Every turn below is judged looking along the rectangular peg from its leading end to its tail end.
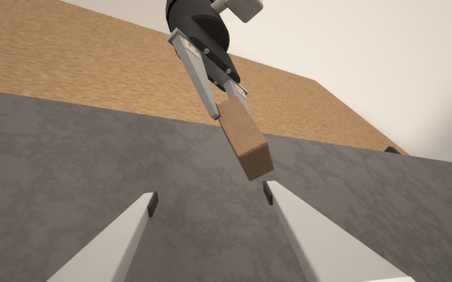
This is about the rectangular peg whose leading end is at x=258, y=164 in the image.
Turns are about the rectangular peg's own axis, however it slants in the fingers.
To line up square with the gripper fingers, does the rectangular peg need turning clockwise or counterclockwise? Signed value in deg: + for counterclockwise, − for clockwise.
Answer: +24.1
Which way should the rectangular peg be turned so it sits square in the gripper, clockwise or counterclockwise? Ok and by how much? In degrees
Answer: 24.1° counterclockwise
